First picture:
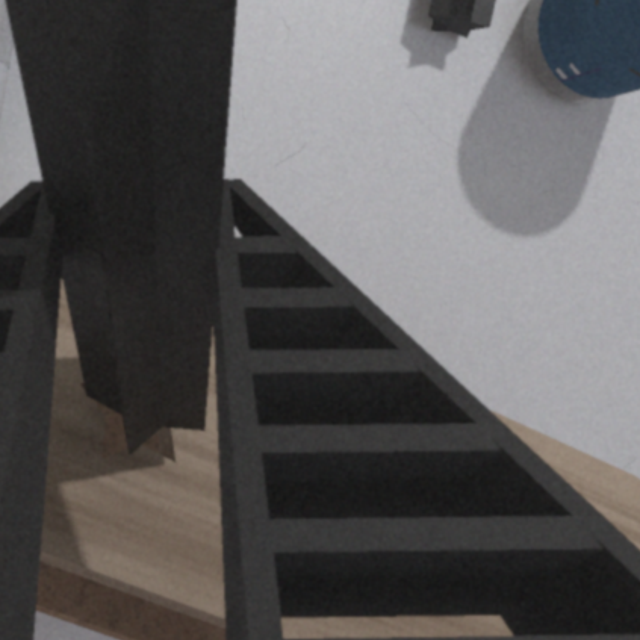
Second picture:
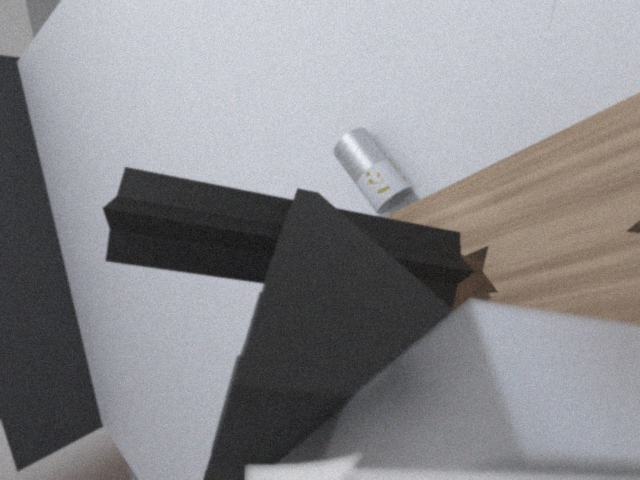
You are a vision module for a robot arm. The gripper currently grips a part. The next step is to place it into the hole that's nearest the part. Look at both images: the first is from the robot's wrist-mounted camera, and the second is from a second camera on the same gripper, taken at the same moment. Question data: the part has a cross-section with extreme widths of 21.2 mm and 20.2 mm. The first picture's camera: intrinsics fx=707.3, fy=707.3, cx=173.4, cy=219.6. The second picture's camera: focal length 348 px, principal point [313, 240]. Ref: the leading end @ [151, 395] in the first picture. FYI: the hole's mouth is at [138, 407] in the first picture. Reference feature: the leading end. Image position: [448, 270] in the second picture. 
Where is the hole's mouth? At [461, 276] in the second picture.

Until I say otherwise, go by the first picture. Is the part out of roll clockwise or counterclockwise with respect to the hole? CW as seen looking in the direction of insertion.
Counterclockwise

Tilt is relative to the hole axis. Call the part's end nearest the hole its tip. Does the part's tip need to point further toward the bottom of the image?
No

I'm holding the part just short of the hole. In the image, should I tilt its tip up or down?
Up

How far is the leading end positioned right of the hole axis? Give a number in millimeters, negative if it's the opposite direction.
0

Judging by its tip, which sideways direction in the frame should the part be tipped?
Left

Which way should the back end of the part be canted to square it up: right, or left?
It should be canted right.
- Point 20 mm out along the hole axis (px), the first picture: [182, 367]
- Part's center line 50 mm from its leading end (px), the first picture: [140, 200]
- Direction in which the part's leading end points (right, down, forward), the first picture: [0.00, 0.65, 0.76]
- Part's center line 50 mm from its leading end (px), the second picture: [271, 240]
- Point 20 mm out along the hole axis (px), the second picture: [418, 256]
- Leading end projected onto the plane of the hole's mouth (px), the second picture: [461, 276]
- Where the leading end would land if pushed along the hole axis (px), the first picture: [138, 407]
